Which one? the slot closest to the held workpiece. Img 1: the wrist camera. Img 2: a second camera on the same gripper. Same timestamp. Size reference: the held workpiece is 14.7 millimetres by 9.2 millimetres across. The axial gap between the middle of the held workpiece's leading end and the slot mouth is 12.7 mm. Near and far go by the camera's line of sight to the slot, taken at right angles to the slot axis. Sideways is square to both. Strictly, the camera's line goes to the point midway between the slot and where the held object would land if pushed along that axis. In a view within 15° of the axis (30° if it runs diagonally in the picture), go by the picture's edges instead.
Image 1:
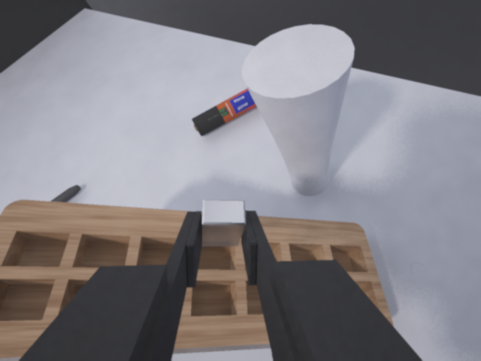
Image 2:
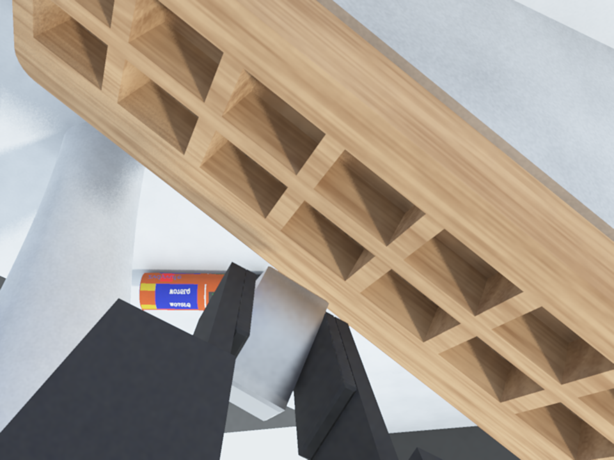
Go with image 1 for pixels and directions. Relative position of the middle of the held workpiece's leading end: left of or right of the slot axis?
Left
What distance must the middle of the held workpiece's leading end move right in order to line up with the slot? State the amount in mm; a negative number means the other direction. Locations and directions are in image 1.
2.2
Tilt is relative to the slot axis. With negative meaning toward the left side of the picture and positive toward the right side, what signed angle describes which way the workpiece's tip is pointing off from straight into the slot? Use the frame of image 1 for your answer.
+6.4°
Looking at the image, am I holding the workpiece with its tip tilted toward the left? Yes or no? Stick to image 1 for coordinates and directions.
No
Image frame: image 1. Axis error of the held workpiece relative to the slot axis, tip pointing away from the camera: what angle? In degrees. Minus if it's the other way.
3.8
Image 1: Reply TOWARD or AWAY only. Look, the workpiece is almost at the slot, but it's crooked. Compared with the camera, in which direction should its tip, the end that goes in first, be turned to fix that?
TOWARD
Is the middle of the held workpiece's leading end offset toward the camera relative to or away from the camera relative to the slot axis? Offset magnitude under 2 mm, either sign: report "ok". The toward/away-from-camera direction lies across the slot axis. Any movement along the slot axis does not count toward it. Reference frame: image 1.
Away
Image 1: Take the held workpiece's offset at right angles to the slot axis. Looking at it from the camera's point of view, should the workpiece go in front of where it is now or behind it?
front
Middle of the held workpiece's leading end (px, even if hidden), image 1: x=220, y=235
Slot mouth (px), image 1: x=215, y=254
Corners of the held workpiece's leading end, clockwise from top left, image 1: x=204, y=226, x=235, y=227, x=236, y=245, x=203, y=245
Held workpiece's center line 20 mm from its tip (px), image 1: x=223, y=216
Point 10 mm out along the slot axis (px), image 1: x=219, y=247
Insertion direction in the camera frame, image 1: [-0.25, 0.52, 0.82]
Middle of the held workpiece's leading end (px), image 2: x=291, y=291
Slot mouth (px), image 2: x=325, y=242
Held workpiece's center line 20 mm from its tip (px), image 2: x=251, y=374
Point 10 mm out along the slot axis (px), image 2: x=304, y=273
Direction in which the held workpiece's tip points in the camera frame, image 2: [0.35, -0.70, 0.63]
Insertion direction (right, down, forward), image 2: [0.46, -0.63, 0.63]
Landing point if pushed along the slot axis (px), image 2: x=318, y=251
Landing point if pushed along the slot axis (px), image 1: x=214, y=245
